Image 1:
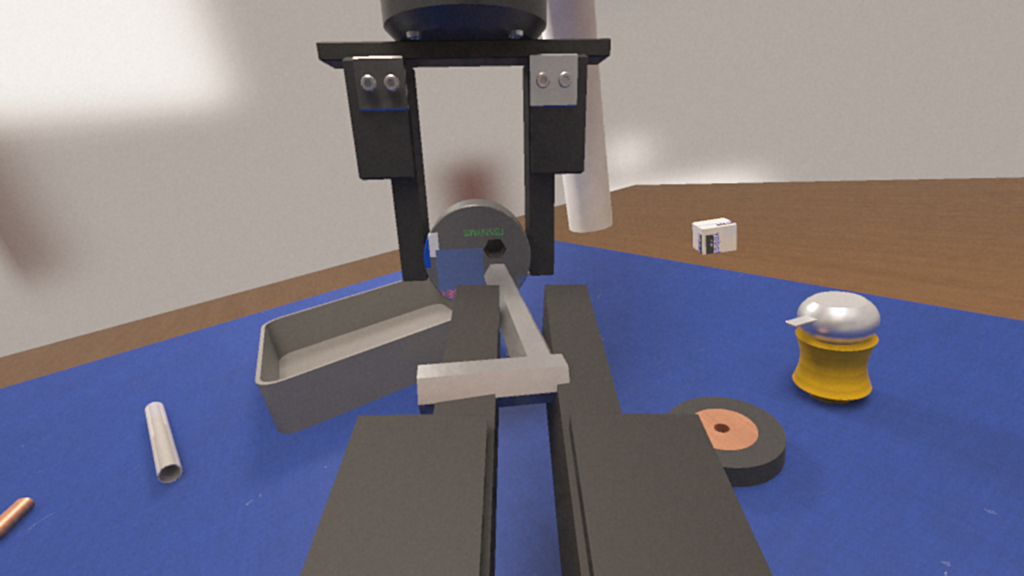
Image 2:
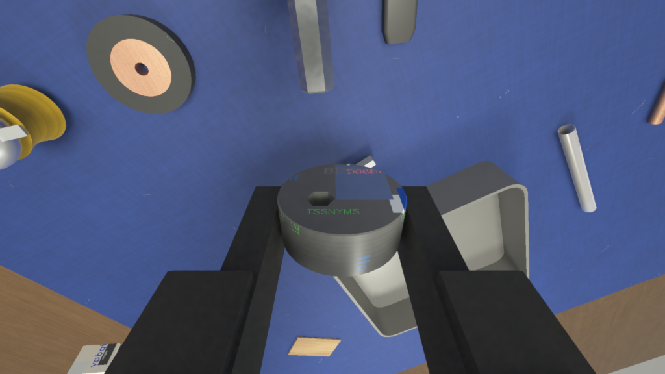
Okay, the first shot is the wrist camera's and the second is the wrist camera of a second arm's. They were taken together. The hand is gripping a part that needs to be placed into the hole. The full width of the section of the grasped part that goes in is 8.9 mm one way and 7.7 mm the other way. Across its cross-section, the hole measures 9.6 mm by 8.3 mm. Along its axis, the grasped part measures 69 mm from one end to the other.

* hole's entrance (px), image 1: (495, 249)
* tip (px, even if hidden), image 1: (497, 274)
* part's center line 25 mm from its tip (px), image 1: (508, 302)
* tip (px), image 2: (317, 90)
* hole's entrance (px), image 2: (320, 198)
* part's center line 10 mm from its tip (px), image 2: (312, 46)
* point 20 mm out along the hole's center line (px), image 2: (318, 141)
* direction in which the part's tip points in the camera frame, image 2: [0.10, 0.84, 0.54]
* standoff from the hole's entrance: 34 mm
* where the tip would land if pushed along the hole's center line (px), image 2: (321, 198)
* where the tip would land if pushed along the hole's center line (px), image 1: (494, 249)
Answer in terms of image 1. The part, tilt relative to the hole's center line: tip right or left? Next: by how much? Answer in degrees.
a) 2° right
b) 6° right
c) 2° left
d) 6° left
d
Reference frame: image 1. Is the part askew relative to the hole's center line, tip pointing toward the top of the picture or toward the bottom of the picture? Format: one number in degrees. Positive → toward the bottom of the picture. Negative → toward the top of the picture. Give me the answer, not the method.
0
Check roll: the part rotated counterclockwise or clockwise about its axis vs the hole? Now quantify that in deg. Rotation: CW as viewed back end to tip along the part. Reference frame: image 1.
1° clockwise
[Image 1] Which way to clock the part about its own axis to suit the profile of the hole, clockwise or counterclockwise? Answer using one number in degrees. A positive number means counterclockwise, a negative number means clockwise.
+1
